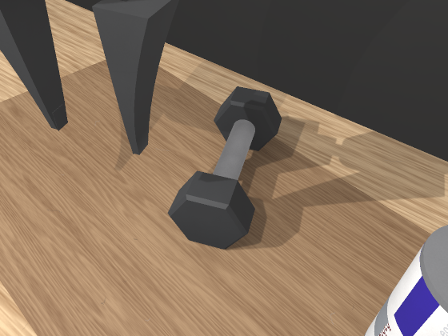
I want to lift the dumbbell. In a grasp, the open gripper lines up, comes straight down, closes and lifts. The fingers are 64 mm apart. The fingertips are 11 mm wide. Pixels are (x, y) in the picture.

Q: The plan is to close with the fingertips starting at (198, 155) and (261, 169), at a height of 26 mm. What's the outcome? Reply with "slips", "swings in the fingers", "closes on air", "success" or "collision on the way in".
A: success
